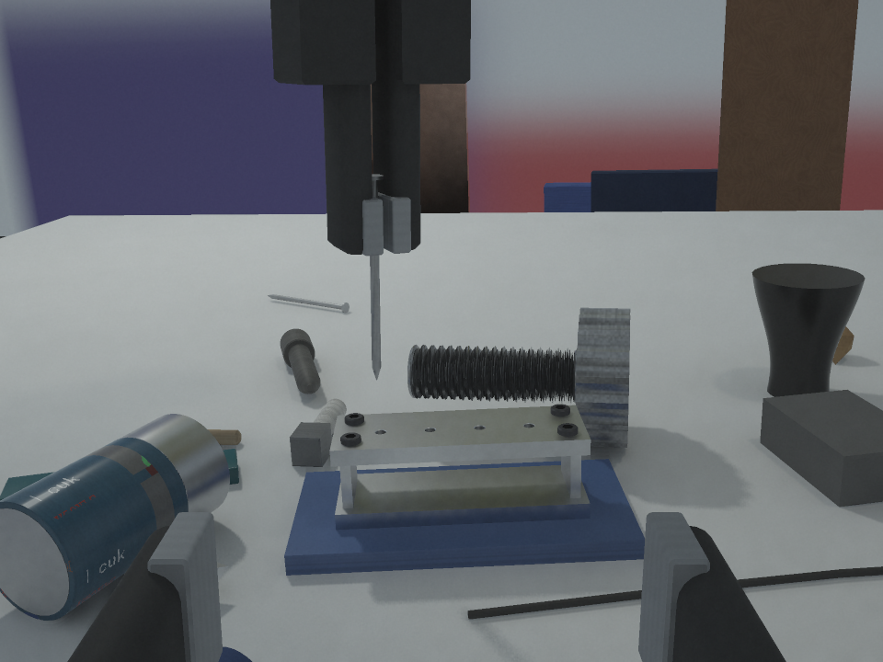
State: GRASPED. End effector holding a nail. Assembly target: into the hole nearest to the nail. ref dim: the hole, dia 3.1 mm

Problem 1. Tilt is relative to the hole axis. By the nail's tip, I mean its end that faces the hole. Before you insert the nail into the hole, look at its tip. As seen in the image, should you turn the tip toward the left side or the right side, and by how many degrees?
The right side, 2 degrees
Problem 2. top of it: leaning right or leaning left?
right
